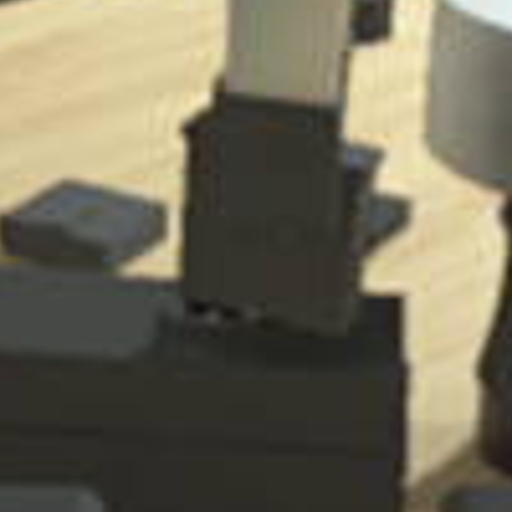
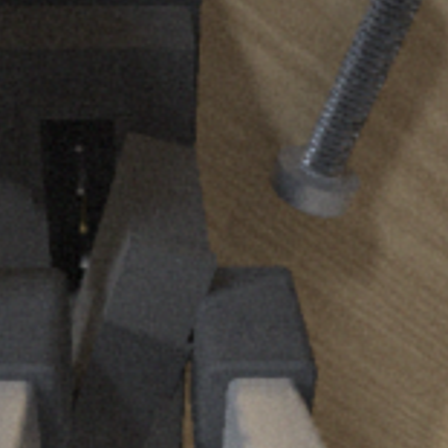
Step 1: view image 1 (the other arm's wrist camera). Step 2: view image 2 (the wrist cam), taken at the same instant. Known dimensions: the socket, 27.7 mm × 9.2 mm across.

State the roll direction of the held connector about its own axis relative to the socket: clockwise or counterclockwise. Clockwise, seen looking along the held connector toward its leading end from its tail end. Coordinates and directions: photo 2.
Clockwise
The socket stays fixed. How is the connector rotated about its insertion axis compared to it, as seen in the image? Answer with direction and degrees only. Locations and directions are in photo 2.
clockwise 17 degrees
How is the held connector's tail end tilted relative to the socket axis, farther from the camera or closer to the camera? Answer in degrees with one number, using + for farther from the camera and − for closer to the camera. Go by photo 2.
-3
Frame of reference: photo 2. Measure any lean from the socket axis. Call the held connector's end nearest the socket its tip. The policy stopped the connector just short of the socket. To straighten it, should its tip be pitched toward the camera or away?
Its tip should be pitched toward the camera.
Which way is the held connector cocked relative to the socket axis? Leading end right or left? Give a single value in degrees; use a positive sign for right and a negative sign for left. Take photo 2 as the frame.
0
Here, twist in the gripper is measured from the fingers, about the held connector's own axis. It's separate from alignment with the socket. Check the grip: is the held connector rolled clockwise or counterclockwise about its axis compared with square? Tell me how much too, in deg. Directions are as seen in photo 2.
Clockwise, 17°
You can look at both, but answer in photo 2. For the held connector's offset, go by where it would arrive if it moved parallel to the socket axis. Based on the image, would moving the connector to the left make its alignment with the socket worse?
No
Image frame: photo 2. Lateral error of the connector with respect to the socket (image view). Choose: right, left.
Right
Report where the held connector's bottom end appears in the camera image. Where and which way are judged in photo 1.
(267, 306)
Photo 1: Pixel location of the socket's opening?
(271, 308)
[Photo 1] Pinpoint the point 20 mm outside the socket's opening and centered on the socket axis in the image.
(275, 186)
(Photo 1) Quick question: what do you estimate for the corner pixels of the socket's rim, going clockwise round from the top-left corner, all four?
(185, 290), (360, 302), (358, 328), (179, 315)
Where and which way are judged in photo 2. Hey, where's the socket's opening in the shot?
(81, 216)
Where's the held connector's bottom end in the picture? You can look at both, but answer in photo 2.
(131, 233)
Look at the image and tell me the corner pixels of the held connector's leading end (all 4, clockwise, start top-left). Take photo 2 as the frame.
(128, 129), (195, 148), (133, 321), (74, 308)
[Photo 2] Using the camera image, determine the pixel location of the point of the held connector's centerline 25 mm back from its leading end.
(133, 353)
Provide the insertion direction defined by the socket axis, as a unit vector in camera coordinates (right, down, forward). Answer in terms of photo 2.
[-0.03, -0.66, 0.75]
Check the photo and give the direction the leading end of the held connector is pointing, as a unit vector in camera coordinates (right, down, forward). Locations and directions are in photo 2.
[-0.04, -0.62, 0.78]
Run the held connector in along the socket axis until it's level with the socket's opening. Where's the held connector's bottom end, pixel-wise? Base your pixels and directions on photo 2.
(131, 217)
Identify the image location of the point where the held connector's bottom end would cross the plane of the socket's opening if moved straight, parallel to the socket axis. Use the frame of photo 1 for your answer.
(266, 327)
